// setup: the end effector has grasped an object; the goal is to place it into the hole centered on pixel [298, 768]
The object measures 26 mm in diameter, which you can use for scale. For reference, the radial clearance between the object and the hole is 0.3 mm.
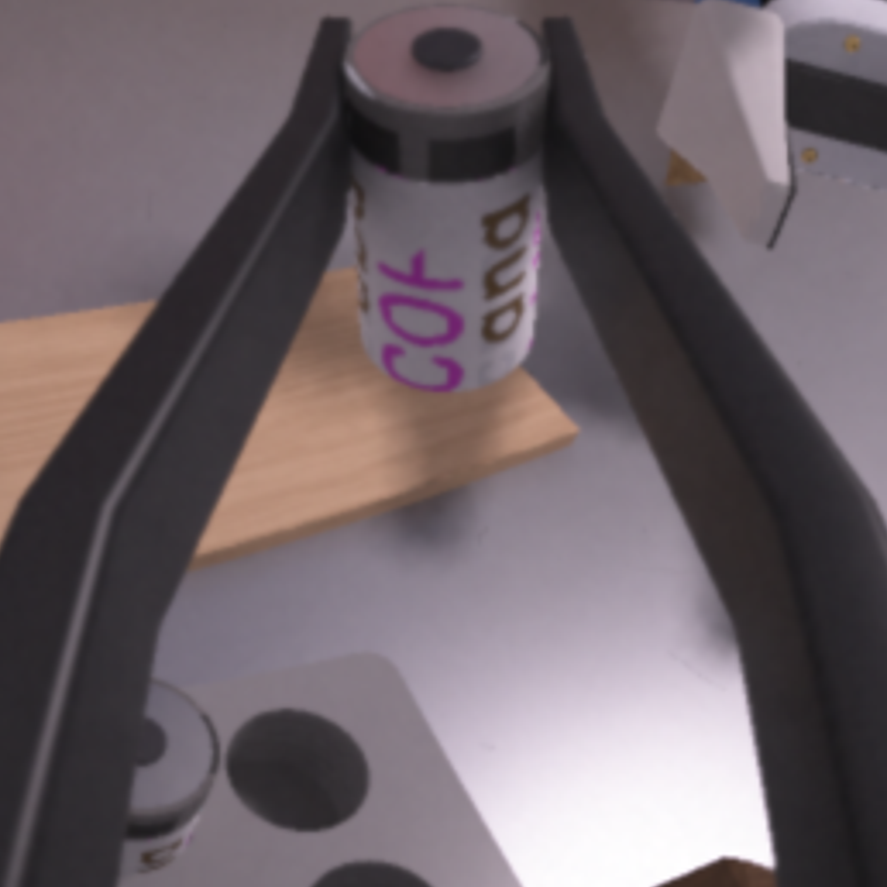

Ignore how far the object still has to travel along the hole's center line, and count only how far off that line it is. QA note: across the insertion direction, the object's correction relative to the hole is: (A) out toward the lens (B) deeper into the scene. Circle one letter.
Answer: A
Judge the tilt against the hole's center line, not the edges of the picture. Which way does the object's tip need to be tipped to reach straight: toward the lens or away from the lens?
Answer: Toward the lens, by 11°.
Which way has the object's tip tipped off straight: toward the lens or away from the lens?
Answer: Away from the lens, by 11°.
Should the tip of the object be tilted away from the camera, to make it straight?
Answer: No
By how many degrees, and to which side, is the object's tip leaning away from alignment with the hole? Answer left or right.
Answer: 15 degrees, right
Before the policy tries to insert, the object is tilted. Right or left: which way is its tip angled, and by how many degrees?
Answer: Right, 15 degrees
